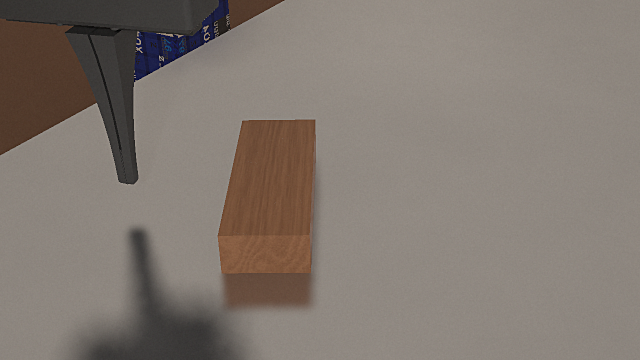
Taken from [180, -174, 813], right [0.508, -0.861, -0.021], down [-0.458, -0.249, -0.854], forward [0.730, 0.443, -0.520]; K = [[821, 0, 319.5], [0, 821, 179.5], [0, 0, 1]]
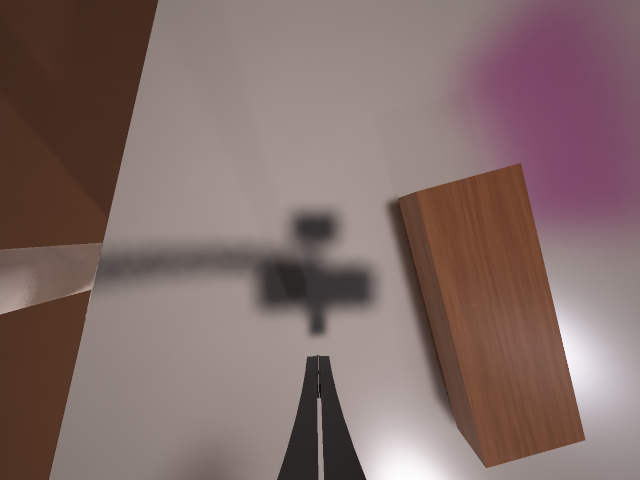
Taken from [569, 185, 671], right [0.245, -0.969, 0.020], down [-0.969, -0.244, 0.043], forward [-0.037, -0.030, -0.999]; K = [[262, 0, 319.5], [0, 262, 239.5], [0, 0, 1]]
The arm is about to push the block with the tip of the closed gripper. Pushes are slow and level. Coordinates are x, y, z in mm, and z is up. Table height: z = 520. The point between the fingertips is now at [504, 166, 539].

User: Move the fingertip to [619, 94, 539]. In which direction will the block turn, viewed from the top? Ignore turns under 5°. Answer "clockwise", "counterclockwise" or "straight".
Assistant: clockwise
